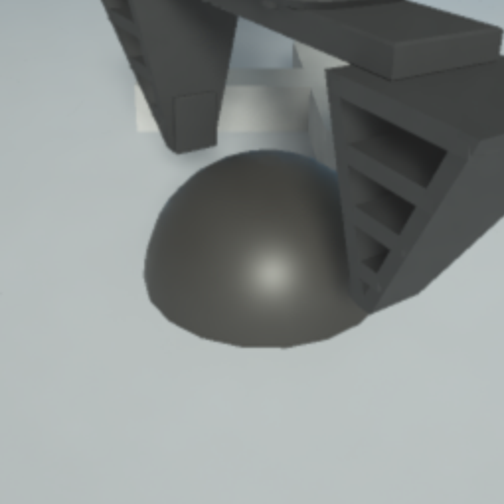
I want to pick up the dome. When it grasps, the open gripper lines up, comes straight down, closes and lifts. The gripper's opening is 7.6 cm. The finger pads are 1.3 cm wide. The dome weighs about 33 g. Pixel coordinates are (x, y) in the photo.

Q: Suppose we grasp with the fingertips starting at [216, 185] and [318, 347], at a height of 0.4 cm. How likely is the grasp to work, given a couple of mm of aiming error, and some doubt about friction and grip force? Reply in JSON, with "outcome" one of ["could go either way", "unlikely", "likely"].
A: {"outcome": "likely"}
